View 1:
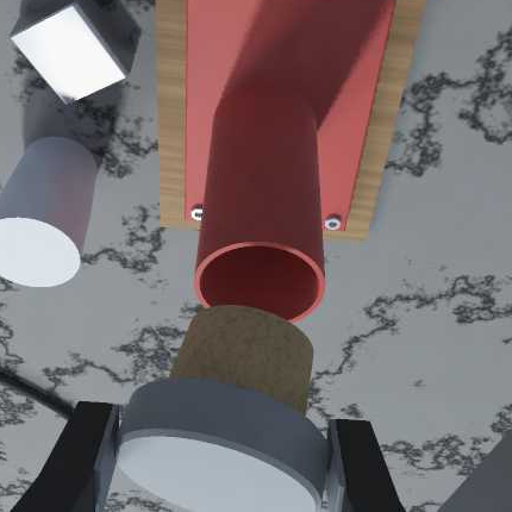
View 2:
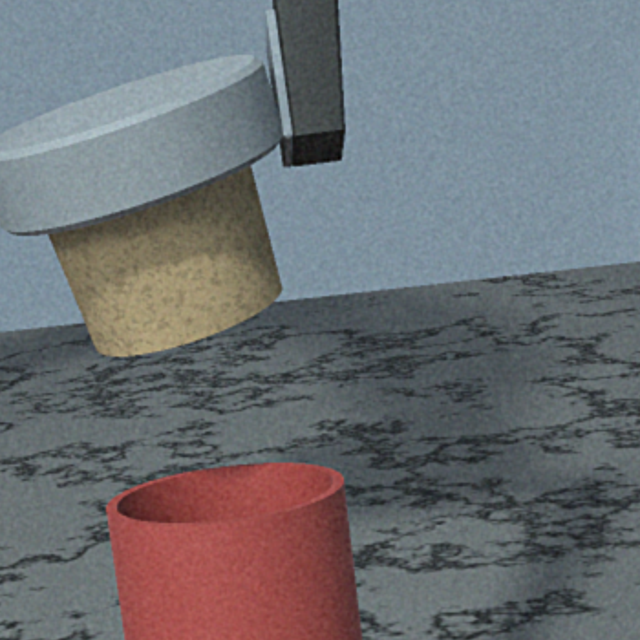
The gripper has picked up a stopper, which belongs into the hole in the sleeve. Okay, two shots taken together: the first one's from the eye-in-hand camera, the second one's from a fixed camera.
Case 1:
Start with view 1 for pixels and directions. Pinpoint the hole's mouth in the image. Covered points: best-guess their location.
(259, 287)
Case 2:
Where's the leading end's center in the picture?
(251, 341)
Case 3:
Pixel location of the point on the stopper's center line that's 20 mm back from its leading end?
(229, 422)
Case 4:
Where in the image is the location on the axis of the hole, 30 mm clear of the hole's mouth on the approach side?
(256, 384)
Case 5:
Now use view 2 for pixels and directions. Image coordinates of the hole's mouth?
(224, 492)
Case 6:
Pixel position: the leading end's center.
(188, 316)
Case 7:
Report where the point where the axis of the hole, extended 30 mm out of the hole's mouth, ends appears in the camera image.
(198, 290)
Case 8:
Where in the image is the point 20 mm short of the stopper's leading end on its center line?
(146, 191)
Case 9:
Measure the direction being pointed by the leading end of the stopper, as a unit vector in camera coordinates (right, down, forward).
[0.31, 0.91, 0.28]
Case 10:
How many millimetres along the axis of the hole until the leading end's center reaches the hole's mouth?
25 mm
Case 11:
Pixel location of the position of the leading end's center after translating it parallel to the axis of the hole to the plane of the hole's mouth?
(209, 478)
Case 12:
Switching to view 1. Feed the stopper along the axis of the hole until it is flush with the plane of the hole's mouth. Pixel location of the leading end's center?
(254, 261)
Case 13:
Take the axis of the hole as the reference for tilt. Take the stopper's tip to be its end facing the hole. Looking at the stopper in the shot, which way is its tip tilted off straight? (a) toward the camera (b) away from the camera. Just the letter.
a
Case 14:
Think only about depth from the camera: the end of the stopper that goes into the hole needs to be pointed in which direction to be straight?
Away from the camera
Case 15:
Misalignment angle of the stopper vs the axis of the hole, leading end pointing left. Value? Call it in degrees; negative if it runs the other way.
-11
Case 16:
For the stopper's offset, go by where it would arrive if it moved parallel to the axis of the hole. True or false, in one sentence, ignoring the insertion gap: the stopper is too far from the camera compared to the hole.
False, it is not too far from the camera.
